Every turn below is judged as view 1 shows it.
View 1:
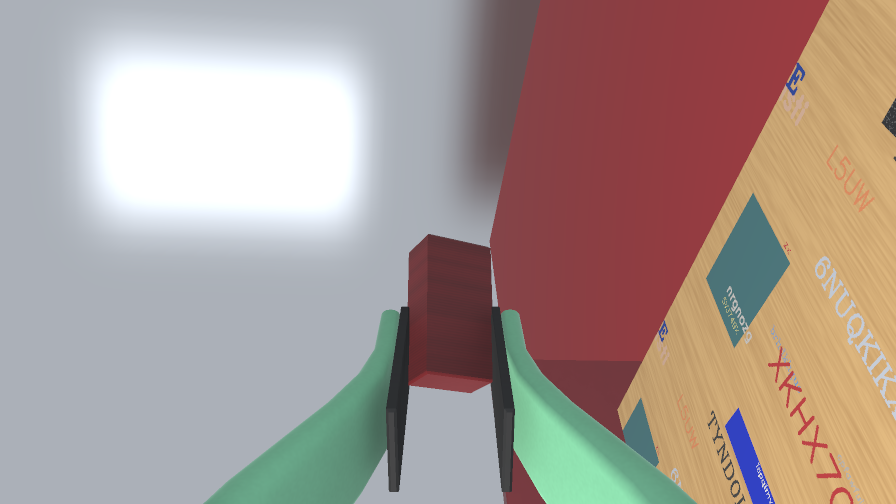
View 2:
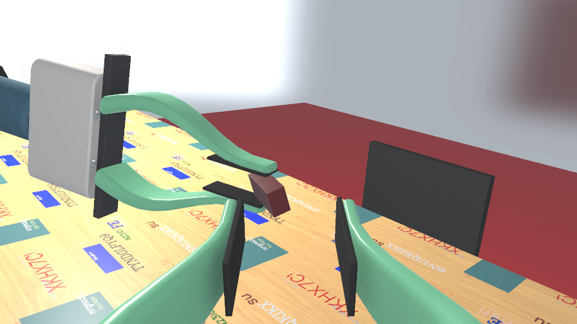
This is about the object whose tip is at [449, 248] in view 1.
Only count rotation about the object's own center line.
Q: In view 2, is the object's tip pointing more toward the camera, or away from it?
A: toward
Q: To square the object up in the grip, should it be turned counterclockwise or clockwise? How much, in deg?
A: 26 deg counterclockwise
